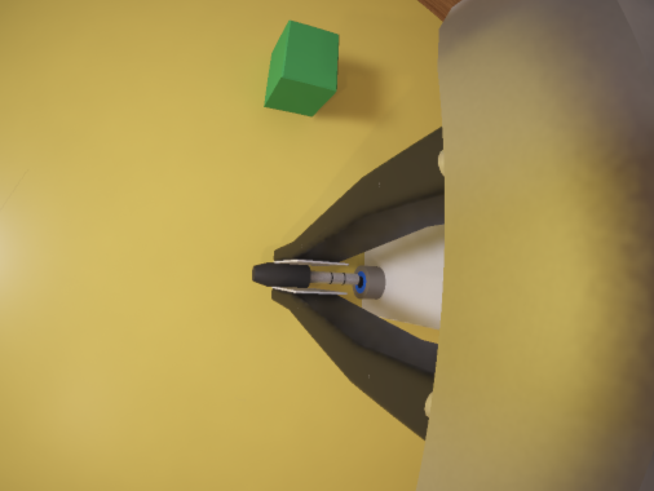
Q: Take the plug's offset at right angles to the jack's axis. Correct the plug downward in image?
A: Yes
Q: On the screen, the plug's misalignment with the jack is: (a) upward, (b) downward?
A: (a) upward
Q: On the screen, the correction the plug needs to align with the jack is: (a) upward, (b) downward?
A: (b) downward
